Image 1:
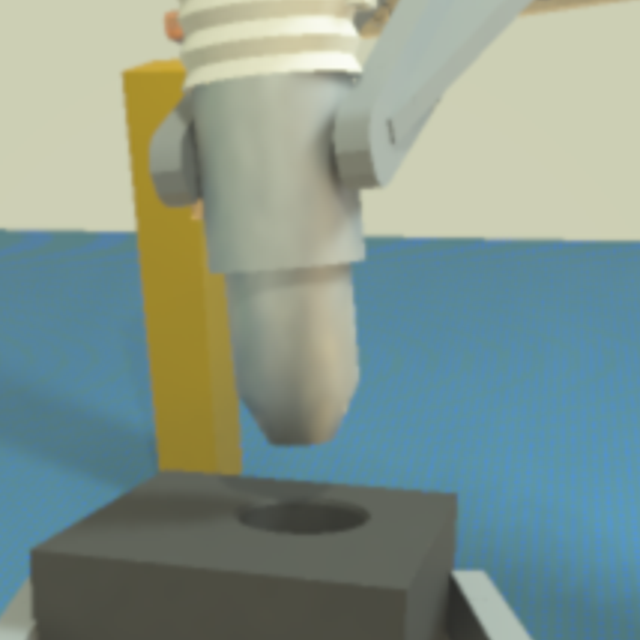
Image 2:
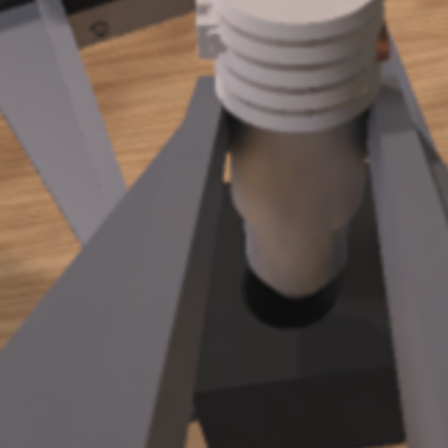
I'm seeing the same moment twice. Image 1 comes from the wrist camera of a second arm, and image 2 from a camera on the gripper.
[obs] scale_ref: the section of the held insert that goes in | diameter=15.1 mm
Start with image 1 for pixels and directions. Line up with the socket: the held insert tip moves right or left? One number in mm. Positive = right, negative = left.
0.1
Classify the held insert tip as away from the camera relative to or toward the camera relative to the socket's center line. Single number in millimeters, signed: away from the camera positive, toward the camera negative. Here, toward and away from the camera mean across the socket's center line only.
4.3
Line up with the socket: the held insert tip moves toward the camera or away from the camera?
Toward
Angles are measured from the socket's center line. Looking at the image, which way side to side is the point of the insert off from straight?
Right
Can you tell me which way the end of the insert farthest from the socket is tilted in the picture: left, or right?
Left
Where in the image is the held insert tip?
x=301, y=439
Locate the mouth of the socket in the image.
x=301, y=514
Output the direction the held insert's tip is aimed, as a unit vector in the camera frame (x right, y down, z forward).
[0.09, 0.98, 0.19]
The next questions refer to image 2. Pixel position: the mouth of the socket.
x=292, y=283
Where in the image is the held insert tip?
x=297, y=274
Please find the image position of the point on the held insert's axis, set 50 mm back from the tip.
x=298, y=32
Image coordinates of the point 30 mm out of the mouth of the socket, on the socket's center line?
x=271, y=163
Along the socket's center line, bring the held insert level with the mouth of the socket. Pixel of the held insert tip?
x=302, y=305
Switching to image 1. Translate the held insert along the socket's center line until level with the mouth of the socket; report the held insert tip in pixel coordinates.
x=300, y=505
